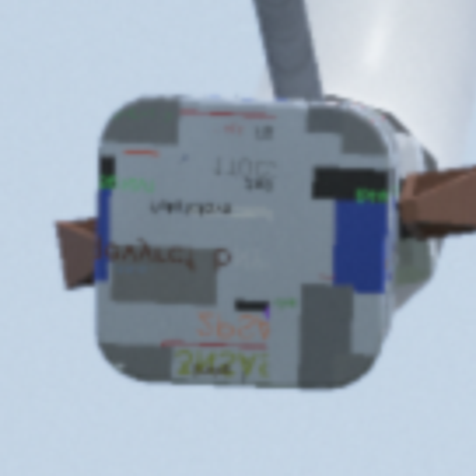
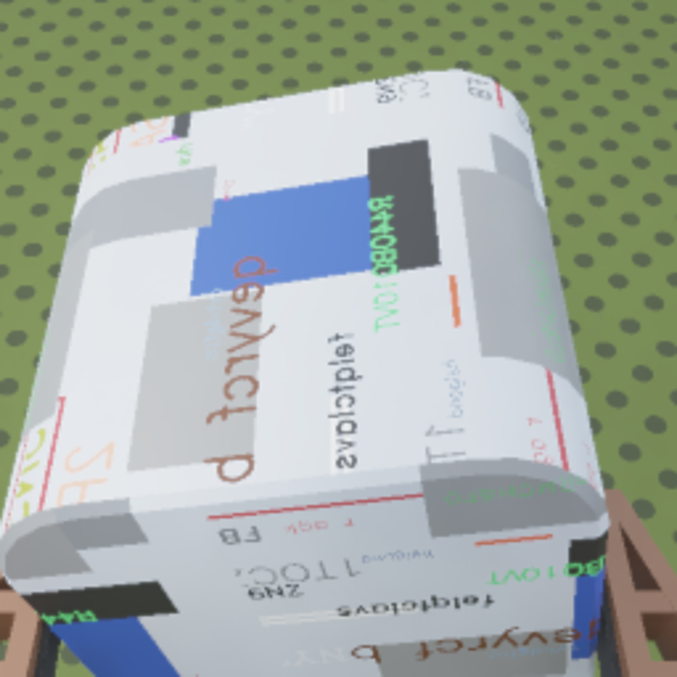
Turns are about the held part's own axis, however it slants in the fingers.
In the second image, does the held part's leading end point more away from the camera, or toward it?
Away

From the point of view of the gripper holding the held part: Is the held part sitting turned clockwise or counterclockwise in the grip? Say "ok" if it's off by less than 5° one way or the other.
Counterclockwise
